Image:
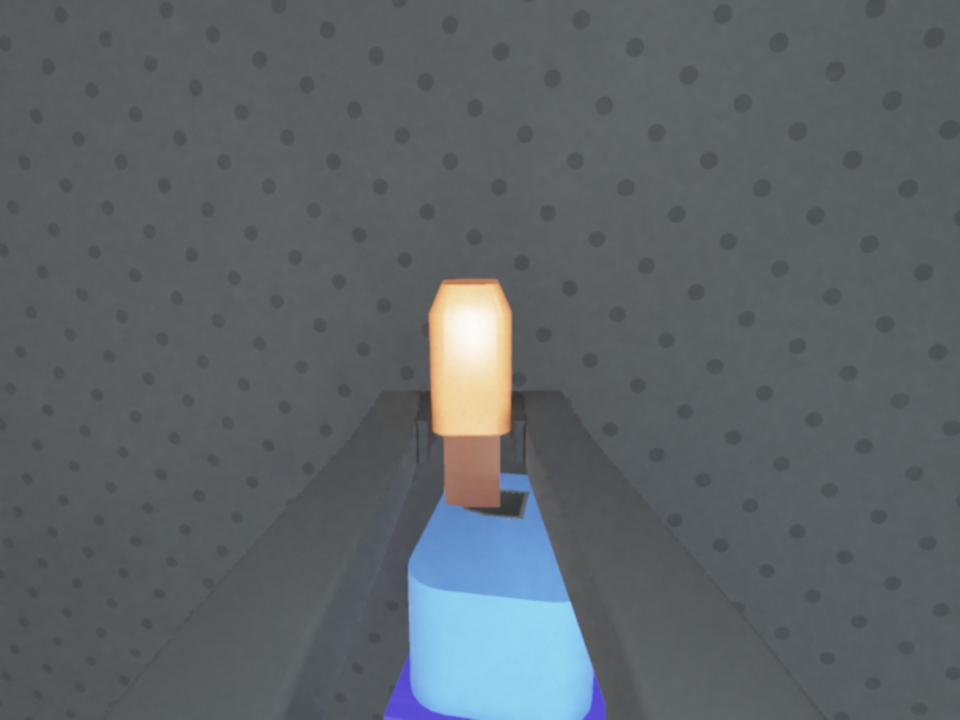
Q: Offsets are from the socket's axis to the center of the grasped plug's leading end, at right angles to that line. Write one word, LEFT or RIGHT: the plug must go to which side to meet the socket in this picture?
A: RIGHT

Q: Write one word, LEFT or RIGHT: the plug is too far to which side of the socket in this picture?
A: LEFT

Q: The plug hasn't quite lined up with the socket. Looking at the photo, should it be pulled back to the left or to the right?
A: It should be pulled back to the right.

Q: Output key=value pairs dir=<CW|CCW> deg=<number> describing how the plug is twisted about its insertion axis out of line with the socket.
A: dir=CCW deg=10

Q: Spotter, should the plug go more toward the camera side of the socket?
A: No

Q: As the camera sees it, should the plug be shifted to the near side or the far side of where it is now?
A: the far side

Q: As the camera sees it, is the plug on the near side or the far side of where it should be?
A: the near side
